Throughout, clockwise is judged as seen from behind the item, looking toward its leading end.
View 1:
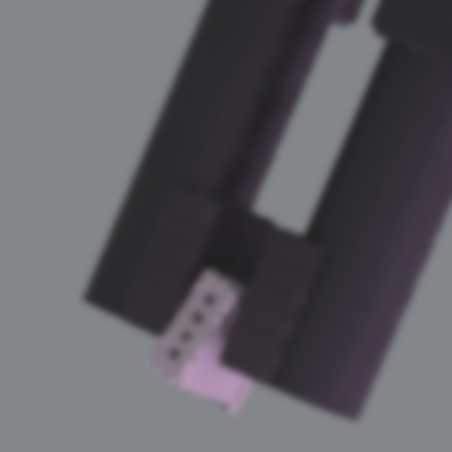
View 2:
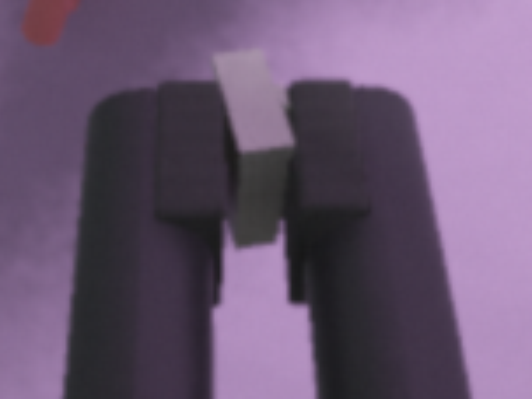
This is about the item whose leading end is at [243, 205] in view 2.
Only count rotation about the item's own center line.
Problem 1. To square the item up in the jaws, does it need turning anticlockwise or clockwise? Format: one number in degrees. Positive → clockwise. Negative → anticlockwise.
10

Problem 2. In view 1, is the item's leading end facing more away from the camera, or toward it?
toward
